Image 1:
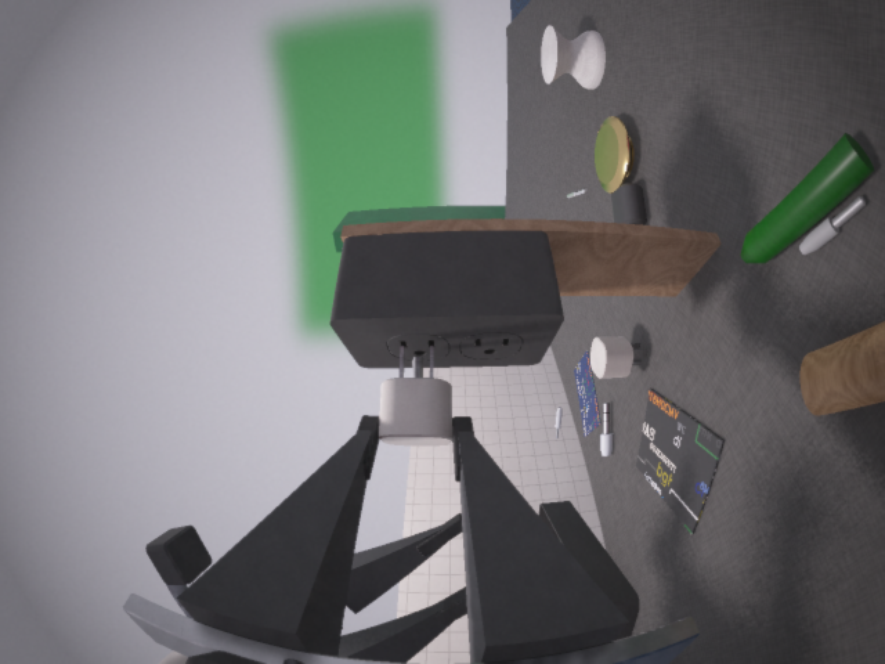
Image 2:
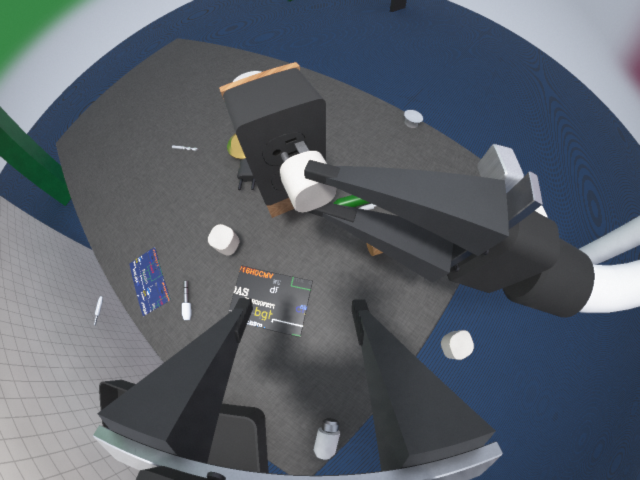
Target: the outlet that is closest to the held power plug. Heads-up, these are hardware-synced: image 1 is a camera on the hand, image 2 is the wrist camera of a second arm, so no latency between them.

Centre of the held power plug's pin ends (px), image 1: [417, 352]
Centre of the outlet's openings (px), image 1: [418, 348]
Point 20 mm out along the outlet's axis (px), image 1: [417, 390]
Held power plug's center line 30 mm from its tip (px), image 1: [416, 418]
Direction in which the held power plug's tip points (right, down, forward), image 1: [0.00, -0.90, 0.43]
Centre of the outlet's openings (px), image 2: [285, 149]
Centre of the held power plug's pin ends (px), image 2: [292, 151]
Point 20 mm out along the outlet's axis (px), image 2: [295, 170]
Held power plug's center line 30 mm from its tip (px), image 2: [309, 184]
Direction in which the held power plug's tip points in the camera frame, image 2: [-0.42, -0.85, 0.33]
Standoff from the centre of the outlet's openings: 3.7 mm
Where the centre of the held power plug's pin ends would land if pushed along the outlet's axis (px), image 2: [290, 147]
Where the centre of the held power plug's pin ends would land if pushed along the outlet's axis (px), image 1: [417, 345]
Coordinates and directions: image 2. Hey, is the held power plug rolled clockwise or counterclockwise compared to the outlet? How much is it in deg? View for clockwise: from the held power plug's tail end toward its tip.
Clockwise, 3°
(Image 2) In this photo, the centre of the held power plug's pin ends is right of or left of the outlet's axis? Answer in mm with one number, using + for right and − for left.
3.6
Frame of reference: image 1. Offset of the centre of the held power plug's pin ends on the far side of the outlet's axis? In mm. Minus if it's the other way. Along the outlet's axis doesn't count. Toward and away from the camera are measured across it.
-3.7
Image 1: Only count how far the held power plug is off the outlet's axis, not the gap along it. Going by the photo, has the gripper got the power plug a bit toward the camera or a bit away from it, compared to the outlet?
A bit toward the camera, 3.7 mm.
